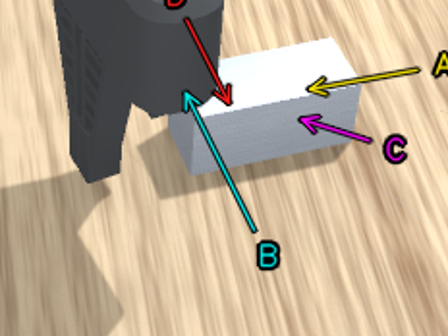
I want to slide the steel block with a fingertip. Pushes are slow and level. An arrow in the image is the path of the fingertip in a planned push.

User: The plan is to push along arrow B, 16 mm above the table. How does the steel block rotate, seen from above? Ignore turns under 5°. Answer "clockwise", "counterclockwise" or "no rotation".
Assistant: clockwise
